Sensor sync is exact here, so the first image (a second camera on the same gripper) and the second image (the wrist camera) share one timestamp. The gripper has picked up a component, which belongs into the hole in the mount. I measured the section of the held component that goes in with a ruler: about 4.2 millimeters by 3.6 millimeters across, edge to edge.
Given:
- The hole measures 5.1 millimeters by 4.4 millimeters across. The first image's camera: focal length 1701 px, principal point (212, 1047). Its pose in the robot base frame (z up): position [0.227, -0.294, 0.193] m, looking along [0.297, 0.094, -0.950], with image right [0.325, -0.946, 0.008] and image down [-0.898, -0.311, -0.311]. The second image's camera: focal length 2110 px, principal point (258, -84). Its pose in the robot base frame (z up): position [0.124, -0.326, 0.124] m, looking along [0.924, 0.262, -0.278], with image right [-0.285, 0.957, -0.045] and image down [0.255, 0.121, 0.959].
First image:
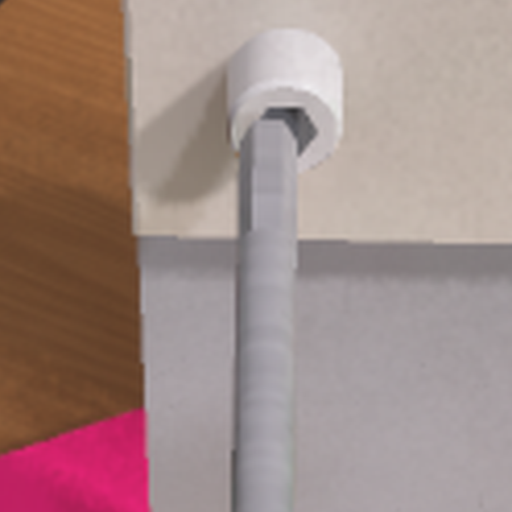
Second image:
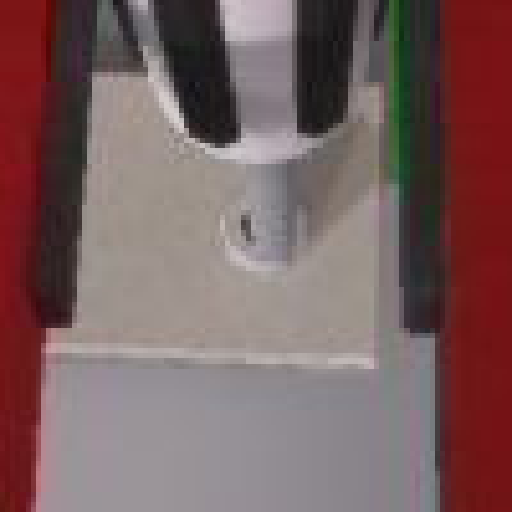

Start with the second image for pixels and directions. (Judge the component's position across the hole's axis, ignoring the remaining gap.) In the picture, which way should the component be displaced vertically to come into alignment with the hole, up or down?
Up
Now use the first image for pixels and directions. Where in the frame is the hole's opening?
(284, 131)
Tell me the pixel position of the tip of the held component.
(268, 138)
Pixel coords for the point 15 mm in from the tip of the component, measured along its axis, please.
(265, 308)
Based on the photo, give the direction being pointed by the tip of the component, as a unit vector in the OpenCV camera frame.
[0.02, -0.95, 0.31]
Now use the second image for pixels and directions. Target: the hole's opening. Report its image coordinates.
(263, 224)
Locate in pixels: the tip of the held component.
(275, 244)
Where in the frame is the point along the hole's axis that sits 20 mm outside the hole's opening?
(260, 193)
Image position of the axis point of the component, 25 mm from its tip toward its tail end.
(271, 207)
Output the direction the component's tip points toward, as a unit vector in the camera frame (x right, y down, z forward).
[0.02, 0.28, 0.96]
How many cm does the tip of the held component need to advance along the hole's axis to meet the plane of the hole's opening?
0.32 cm
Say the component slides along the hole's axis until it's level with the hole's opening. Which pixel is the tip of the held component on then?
(275, 248)
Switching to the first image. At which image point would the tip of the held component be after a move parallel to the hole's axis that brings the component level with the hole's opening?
(268, 104)
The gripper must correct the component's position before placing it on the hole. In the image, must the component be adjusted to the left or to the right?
To the right
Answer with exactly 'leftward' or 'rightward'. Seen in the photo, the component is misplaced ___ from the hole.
leftward
